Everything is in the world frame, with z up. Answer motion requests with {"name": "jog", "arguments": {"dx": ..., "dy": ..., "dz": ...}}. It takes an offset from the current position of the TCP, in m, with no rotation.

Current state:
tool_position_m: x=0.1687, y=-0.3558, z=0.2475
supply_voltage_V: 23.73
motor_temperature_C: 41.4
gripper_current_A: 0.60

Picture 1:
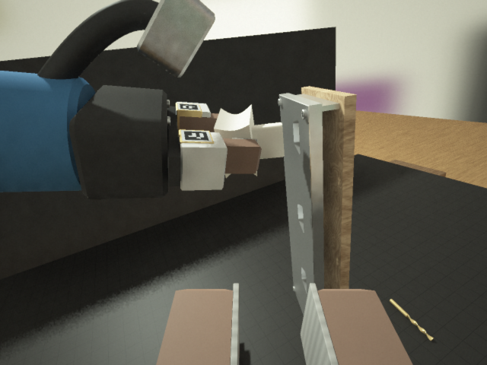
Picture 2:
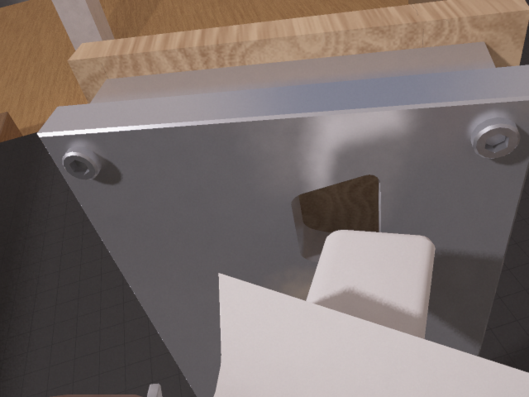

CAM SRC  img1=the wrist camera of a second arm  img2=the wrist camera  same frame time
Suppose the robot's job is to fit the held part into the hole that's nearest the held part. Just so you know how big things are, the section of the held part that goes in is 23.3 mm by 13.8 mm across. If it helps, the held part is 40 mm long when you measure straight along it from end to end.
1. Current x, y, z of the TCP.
x=0.1687, y=-0.3558, z=0.2475
